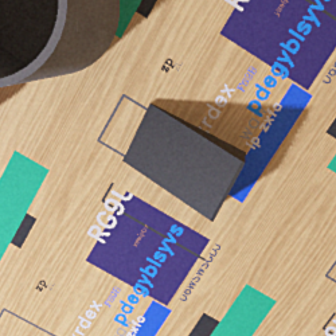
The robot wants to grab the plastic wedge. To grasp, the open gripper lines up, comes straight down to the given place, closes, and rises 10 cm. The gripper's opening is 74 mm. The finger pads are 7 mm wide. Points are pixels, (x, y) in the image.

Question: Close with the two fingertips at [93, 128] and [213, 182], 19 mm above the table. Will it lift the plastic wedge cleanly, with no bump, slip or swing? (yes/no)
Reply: no
